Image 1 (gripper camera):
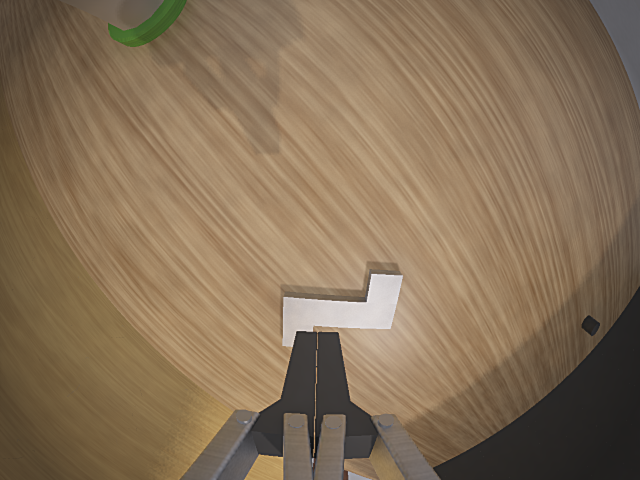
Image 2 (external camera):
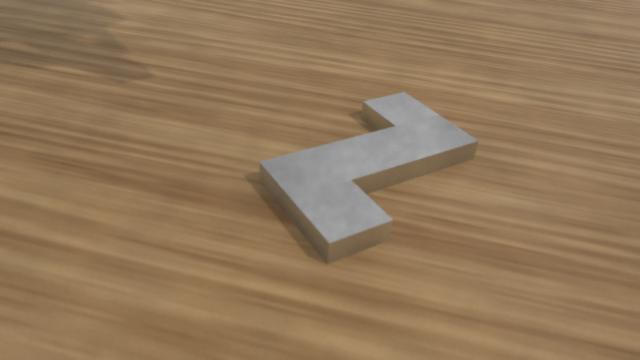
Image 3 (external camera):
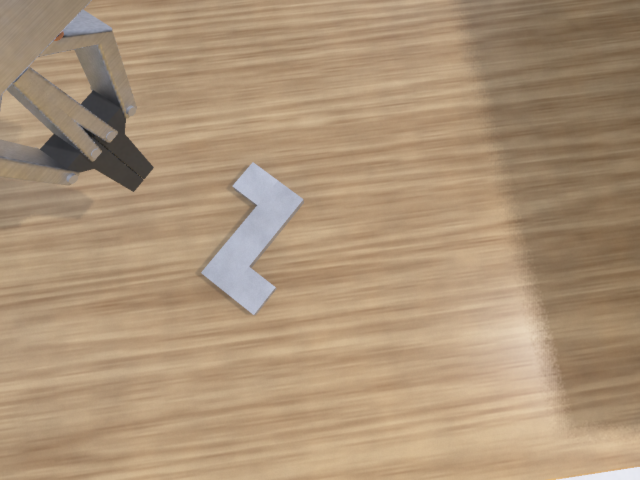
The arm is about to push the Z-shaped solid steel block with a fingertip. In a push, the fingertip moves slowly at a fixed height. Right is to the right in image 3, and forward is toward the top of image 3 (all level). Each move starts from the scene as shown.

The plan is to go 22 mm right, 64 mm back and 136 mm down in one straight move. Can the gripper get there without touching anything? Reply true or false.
false

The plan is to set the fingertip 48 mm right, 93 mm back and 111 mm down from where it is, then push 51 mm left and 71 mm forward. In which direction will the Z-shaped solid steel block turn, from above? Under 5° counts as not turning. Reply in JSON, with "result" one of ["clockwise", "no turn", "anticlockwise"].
{"result": "clockwise"}

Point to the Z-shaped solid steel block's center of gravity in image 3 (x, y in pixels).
[254, 236]

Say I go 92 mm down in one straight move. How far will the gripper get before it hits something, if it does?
All the way

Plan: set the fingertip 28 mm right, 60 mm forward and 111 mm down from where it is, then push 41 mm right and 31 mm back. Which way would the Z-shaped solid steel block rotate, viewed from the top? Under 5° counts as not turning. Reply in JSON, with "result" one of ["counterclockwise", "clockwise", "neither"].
{"result": "clockwise"}
